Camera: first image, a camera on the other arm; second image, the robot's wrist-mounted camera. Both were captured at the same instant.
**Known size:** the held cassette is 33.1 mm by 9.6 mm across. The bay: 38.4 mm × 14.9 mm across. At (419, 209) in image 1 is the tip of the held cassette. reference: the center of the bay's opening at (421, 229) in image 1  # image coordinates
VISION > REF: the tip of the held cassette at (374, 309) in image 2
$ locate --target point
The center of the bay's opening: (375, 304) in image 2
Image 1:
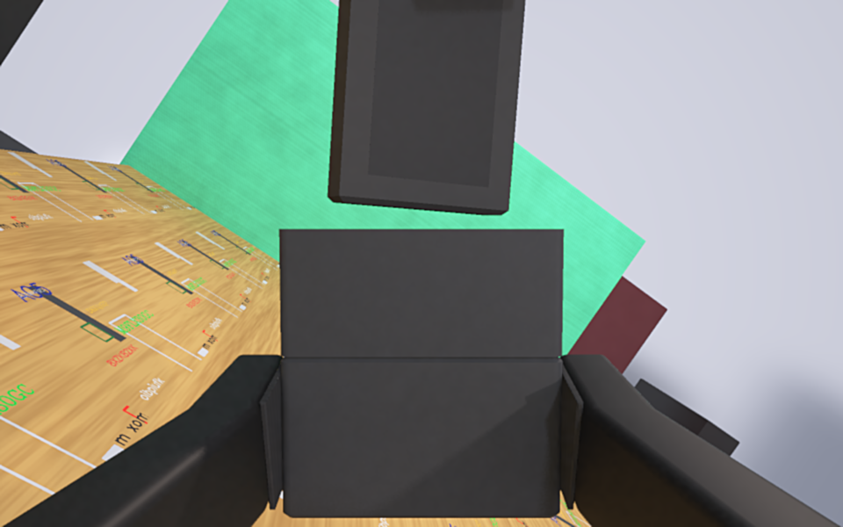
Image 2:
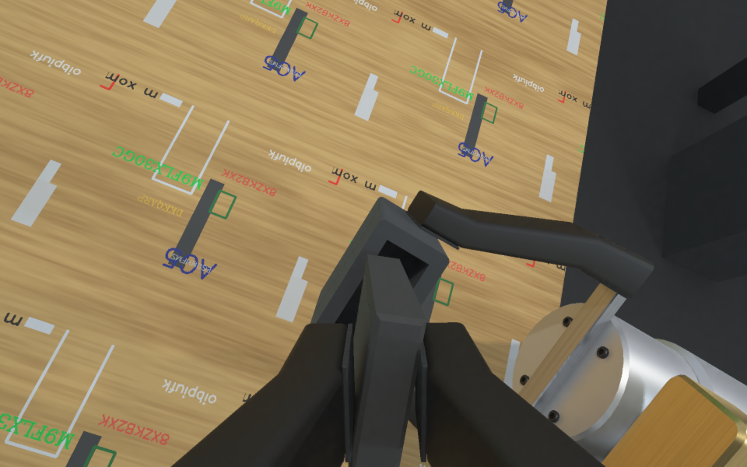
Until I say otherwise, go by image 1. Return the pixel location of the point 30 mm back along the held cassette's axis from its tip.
(430, 47)

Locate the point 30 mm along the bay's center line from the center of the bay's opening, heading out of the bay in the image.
(421, 67)

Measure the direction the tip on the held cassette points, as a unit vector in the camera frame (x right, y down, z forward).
[-0.07, 1.00, 0.06]

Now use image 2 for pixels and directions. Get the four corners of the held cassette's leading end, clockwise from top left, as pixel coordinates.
(370, 257), (395, 261), (378, 360), (353, 356)

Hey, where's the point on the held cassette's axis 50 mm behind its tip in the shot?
(384, 387)

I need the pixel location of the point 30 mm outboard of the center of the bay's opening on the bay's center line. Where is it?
(375, 346)

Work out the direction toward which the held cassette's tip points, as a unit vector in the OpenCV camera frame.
[-0.04, -0.16, 0.99]

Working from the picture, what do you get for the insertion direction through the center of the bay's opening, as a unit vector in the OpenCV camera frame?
[0.00, -0.21, 0.98]

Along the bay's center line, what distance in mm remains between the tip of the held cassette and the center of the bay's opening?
3.8 mm

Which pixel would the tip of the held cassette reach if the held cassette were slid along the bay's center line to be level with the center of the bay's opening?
(374, 305)

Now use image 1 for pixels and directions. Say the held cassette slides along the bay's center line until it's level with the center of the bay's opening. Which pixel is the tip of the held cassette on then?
(419, 229)

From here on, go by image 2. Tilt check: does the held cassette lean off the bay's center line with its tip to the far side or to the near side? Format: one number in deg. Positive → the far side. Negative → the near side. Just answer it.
3.2

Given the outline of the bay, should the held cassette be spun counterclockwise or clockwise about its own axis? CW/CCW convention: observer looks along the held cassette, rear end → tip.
clockwise

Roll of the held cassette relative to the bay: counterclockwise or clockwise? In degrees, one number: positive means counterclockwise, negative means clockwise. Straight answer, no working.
22.0

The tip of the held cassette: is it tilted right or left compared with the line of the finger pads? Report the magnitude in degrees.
left, 3.4 degrees

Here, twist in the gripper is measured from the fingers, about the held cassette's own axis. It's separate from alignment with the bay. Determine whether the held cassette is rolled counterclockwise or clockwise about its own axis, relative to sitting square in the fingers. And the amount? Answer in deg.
clockwise, 10.1 degrees

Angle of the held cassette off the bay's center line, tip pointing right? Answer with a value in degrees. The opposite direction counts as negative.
-2.5

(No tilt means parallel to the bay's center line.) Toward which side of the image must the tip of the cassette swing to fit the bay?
Right
